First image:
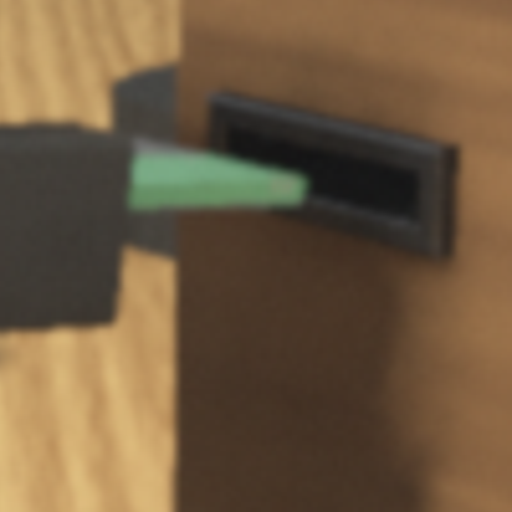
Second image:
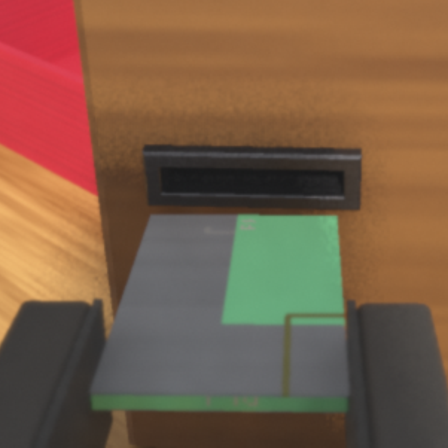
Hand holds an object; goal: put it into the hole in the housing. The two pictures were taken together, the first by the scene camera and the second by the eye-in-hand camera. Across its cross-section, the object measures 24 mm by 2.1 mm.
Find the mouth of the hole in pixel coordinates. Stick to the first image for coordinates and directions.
x=316, y=174
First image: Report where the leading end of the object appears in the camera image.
x=210, y=168
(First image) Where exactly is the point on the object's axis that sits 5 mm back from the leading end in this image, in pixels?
x=164, y=170
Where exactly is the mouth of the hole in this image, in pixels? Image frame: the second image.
x=251, y=182
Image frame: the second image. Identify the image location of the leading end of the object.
x=243, y=221
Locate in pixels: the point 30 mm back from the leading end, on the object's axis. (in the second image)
x=221, y=388
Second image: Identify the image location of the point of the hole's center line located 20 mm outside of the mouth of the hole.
x=237, y=278
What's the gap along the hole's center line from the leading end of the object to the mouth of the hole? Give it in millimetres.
12 mm
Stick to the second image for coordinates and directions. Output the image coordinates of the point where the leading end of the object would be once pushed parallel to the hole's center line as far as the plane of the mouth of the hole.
x=251, y=170
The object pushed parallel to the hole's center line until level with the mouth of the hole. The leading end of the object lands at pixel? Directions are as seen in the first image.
x=317, y=150
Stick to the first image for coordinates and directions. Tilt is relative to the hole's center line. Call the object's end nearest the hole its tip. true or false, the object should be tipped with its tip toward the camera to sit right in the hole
true
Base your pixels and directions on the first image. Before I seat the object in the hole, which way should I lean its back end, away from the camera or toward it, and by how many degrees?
Away from the camera, by 3 degrees.
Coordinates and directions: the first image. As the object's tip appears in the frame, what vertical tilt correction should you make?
Tip tilted up
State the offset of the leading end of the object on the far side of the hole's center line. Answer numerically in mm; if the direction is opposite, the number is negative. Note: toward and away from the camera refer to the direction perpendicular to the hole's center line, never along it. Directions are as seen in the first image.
-1
